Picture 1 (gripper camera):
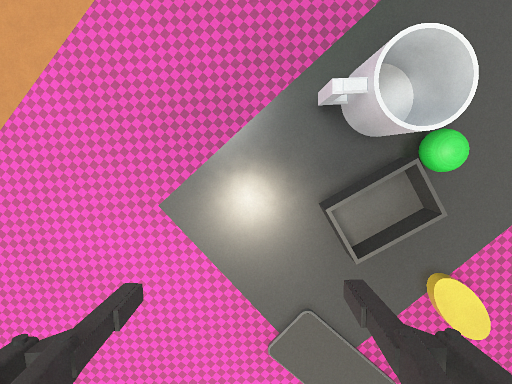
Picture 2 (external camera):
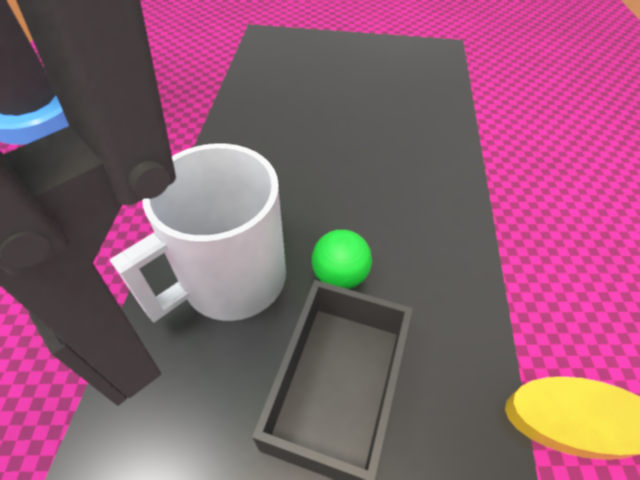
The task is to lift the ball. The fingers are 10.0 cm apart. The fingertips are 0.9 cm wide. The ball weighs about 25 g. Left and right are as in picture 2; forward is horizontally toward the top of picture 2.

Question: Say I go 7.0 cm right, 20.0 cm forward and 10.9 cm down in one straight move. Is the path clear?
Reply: No
